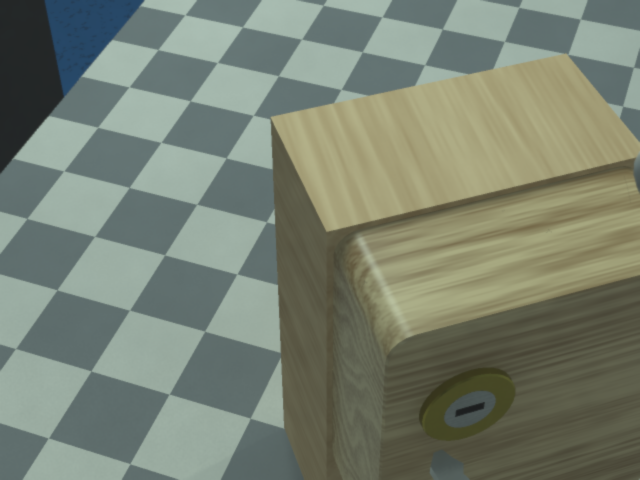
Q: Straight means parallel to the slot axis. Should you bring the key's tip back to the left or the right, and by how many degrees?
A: The right, 7°
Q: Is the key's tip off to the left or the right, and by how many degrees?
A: The left, 7°
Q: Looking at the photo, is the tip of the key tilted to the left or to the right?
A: To the left.
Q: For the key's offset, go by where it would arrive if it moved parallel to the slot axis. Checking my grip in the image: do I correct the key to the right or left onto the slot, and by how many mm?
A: Right, 11.6 mm
